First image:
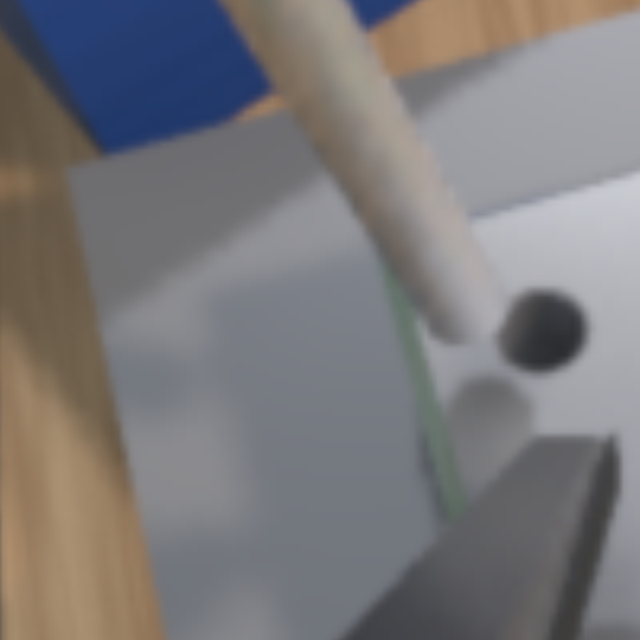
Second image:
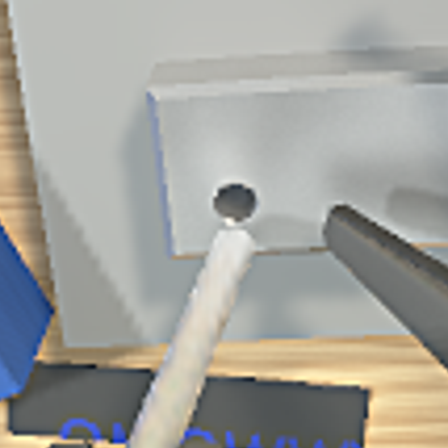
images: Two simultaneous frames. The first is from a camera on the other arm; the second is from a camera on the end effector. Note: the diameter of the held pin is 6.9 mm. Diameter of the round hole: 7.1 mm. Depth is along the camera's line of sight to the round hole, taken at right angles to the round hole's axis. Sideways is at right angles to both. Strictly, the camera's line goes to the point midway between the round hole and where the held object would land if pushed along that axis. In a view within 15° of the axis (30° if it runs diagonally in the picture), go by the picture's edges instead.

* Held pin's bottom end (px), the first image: (467, 308)
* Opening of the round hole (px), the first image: (541, 331)
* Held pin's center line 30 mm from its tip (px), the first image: (318, 58)
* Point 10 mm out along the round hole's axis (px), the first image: (522, 271)
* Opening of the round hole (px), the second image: (236, 203)
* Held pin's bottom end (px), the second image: (234, 244)
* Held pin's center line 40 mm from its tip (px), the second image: (173, 394)
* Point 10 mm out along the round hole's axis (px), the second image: (232, 227)
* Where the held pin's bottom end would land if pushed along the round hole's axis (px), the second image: (237, 229)
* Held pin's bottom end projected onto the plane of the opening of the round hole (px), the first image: (480, 345)
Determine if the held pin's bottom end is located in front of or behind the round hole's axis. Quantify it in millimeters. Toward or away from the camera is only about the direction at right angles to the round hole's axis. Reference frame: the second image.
Behind, 4.8 mm
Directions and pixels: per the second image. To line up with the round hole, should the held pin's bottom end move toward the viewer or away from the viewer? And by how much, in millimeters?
Toward, 4.8 mm
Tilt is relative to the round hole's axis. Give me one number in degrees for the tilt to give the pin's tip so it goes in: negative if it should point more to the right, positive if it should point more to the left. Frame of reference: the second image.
+8°
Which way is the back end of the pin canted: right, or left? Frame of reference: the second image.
It's canted left.
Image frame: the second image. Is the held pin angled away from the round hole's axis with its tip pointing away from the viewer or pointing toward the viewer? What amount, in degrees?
Toward, 9°
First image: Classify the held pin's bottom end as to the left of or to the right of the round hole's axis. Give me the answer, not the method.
Left
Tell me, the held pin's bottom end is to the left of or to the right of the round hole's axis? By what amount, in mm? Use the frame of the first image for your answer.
Left, 4.9 mm
